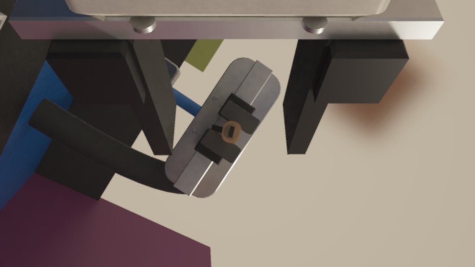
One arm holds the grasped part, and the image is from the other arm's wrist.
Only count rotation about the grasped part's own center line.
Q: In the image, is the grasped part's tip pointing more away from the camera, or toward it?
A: Toward
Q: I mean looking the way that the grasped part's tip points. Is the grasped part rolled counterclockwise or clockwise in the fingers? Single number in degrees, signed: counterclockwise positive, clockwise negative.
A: -20
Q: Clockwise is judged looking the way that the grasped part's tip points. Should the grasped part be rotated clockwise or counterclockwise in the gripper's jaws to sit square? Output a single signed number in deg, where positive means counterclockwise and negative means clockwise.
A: 20
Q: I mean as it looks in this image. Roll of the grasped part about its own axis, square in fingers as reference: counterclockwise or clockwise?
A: Counterclockwise
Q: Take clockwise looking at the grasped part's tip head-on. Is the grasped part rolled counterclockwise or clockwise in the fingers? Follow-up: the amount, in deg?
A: Counterclockwise, 20°
